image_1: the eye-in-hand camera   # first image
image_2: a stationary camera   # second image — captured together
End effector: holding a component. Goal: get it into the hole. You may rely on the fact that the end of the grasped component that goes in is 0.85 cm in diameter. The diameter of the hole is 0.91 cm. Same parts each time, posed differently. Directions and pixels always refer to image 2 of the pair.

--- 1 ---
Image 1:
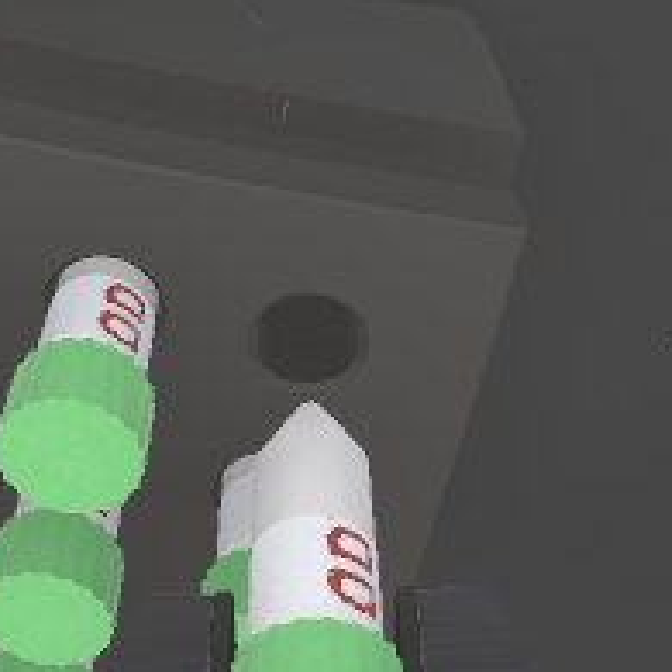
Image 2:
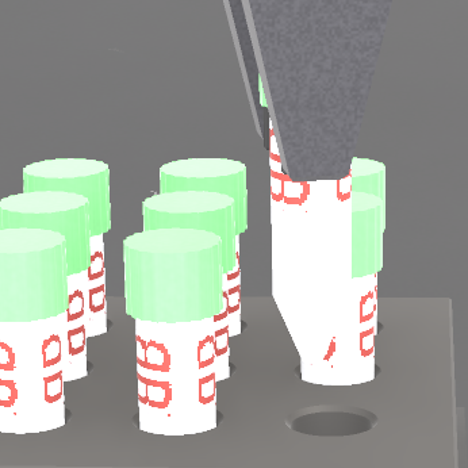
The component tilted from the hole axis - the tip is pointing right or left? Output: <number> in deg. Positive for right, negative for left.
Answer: 0

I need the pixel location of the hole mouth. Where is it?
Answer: (331, 420)

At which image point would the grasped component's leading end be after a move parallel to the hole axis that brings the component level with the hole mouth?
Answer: (313, 421)

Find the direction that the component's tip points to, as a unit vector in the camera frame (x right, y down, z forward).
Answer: [0.03, 0.95, 0.32]

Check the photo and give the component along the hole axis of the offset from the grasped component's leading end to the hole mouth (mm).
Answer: 7.1 mm

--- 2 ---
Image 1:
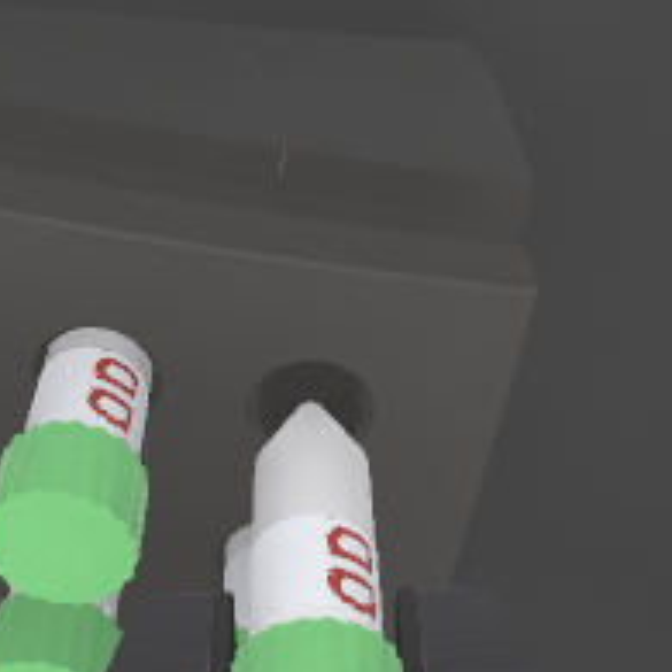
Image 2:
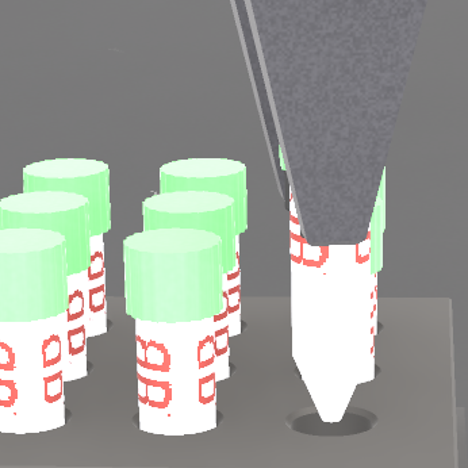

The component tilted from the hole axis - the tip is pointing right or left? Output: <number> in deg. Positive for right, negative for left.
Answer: 0

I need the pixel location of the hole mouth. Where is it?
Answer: (331, 420)

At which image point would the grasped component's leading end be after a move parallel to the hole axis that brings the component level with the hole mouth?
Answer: (331, 420)

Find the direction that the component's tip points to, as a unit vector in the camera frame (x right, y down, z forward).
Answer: [0.03, 0.95, 0.32]

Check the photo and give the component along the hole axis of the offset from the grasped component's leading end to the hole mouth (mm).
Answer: 0.1 mm

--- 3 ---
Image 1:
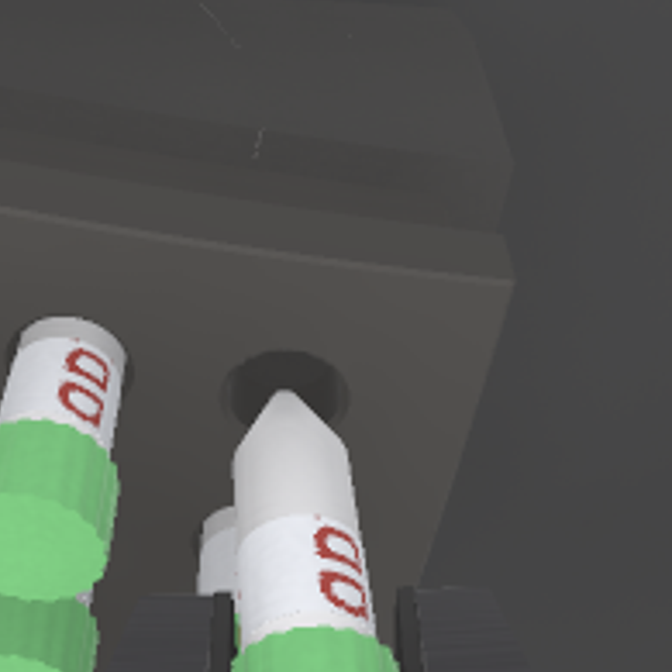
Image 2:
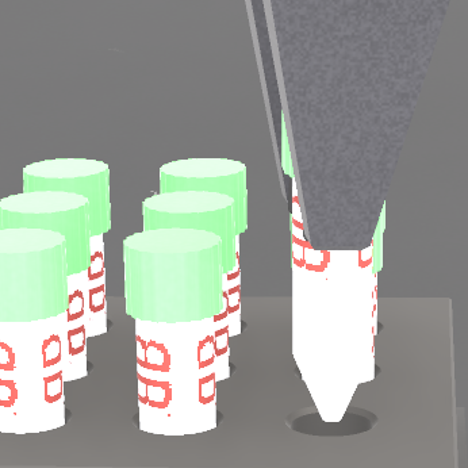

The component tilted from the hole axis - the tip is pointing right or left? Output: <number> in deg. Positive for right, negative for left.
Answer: -1

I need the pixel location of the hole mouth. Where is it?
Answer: (331, 420)

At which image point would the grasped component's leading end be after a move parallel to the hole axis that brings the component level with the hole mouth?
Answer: (331, 420)

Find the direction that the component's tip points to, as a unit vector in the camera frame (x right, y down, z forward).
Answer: [0.02, 0.92, 0.38]

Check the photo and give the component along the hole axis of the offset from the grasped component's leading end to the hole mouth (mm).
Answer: 0.2 mm
